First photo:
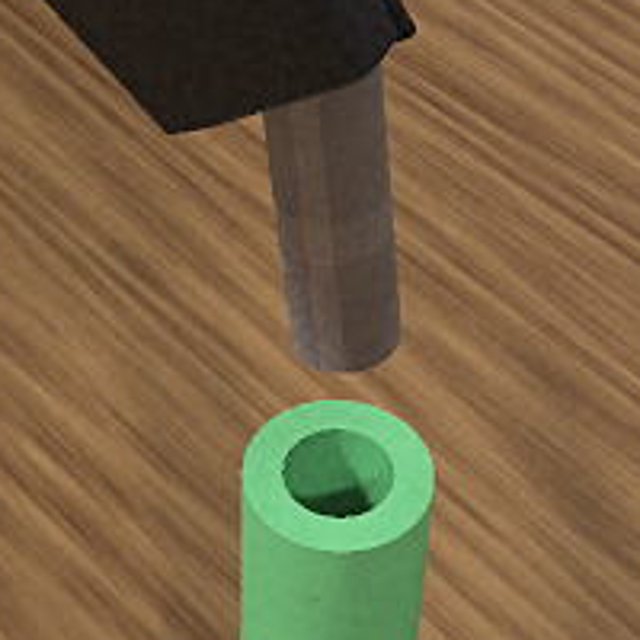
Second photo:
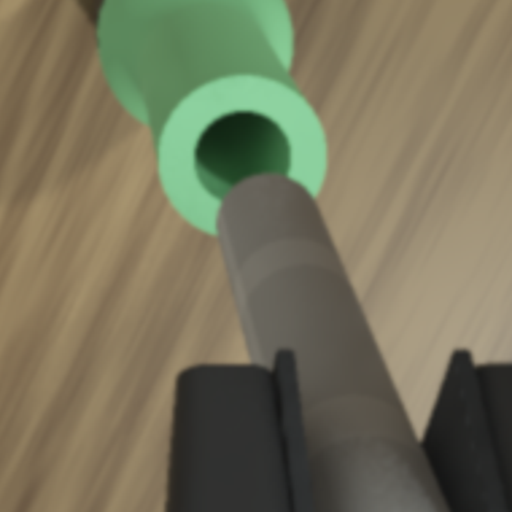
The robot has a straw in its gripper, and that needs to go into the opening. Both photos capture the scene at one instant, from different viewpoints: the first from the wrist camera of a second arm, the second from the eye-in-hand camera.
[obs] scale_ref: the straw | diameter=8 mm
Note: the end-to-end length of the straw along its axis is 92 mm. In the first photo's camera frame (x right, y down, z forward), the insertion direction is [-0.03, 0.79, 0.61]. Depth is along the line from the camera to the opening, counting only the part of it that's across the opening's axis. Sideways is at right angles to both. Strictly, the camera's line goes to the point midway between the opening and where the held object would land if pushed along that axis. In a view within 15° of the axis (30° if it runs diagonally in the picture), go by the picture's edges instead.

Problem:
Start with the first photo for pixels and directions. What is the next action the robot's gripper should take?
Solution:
Swing the straw's rear end 7° to the right, pivoting on its tip. Then slide it straight in.
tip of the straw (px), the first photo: x=346, y=333
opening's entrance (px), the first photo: x=338, y=472
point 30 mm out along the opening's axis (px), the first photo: x=355, y=176
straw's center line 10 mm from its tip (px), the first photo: x=335, y=227
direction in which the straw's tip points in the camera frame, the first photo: [0.08, 0.81, 0.58]
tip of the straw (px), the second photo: x=267, y=221
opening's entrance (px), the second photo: x=242, y=158
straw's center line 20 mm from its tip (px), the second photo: x=320, y=374
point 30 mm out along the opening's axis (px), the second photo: x=301, y=304
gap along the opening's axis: 15.2 mm
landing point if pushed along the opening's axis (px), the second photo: x=242, y=158
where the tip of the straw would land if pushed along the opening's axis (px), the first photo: x=338, y=471
